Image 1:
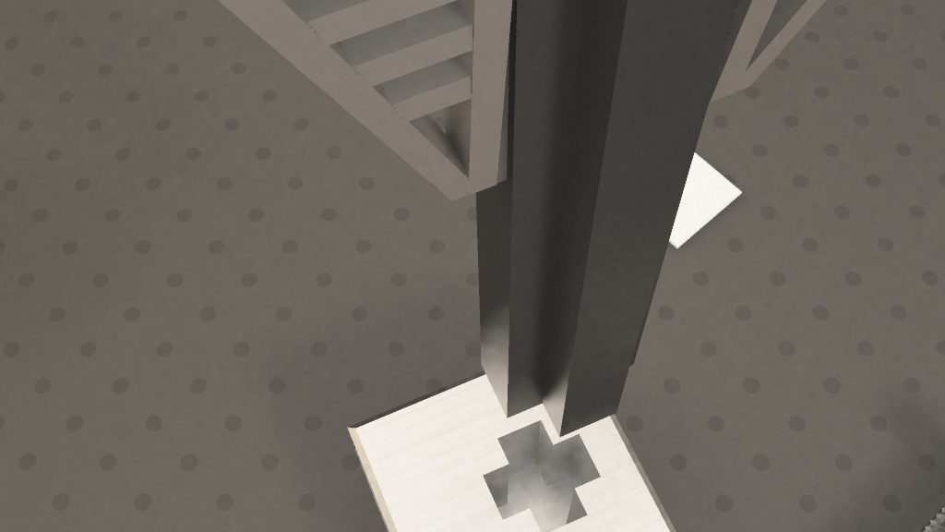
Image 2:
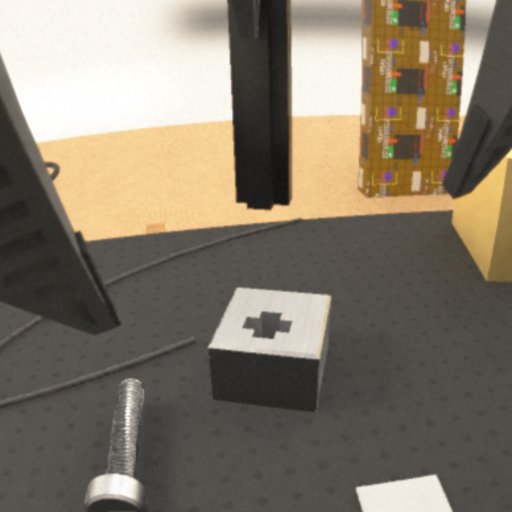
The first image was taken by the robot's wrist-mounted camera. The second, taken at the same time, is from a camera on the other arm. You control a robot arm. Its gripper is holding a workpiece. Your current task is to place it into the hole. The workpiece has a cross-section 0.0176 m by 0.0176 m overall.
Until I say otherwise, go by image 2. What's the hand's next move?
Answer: It's lined up and straight, so slide it straight in.
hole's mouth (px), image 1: (541, 476)
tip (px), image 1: (557, 364)
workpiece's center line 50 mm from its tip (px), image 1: (585, 143)
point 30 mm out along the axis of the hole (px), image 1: (549, 415)
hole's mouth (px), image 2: (267, 324)
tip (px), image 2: (264, 200)
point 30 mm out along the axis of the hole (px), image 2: (265, 252)
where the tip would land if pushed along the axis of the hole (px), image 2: (267, 324)
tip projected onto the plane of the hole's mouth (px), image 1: (541, 476)
